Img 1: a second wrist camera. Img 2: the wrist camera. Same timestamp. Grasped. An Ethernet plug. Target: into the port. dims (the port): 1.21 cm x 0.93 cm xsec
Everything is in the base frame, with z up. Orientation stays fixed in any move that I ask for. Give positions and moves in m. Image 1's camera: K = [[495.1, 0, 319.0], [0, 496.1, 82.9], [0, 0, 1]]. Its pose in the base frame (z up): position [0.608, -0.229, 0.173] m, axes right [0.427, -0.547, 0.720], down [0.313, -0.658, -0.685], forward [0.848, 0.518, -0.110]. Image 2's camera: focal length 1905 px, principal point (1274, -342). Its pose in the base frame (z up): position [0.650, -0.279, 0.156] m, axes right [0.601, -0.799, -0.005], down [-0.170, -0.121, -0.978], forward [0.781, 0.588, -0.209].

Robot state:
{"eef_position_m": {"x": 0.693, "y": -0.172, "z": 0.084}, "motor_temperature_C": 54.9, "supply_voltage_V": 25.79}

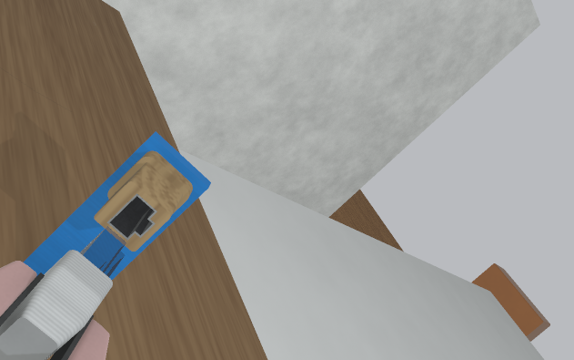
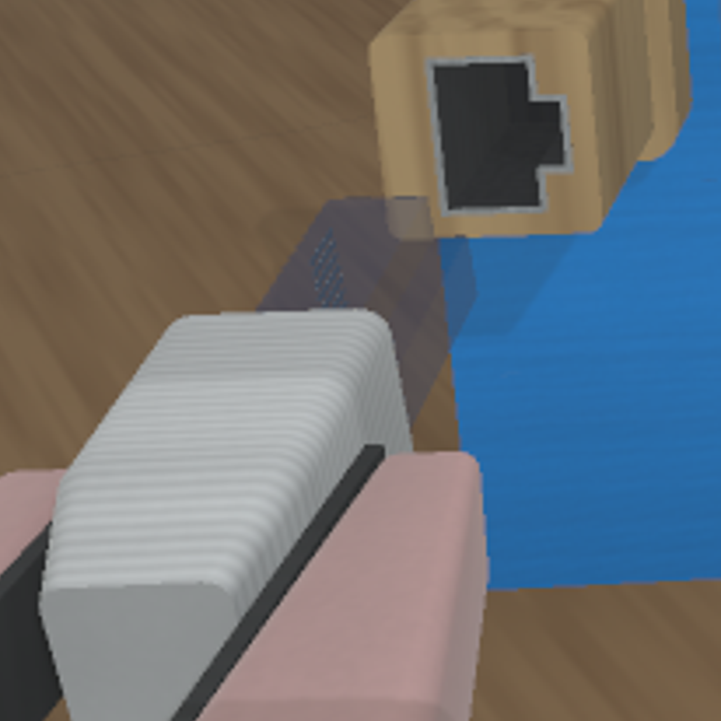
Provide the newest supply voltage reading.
25.79 V
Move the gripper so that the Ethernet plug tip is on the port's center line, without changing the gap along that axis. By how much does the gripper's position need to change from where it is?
{"x": 0.001, "y": -0.001, "z": 0.002}
